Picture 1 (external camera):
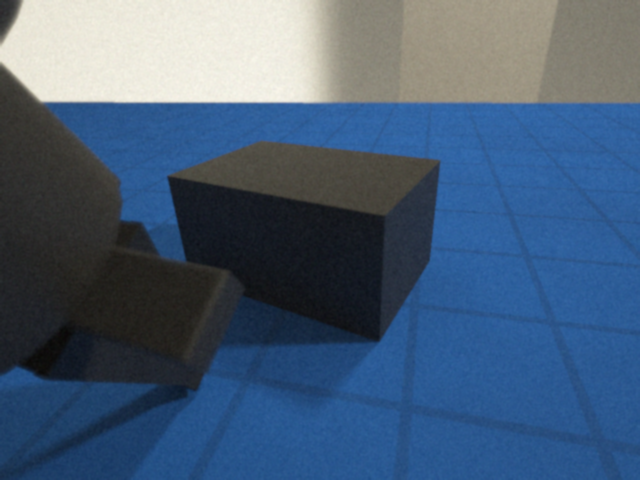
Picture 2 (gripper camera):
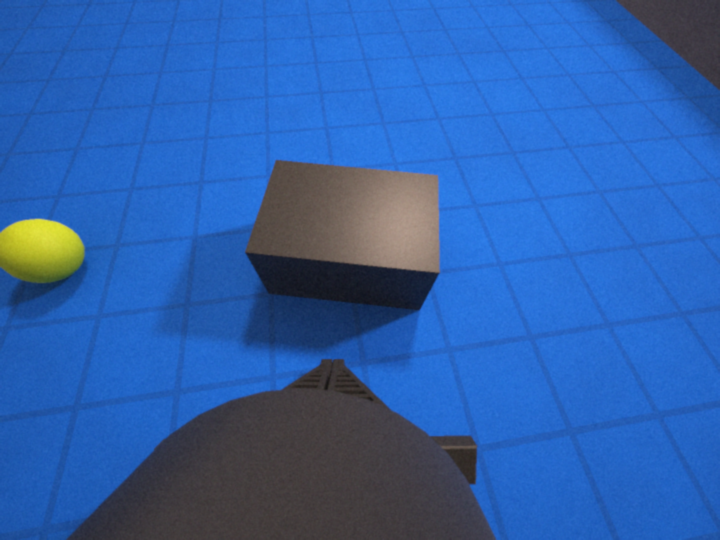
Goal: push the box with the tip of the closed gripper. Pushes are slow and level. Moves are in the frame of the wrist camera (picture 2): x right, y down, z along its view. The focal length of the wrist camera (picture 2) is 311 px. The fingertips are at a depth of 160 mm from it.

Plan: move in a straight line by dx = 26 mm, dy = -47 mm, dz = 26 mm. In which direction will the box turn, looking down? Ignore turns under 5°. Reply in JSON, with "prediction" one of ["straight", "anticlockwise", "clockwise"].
{"prediction": "anticlockwise"}
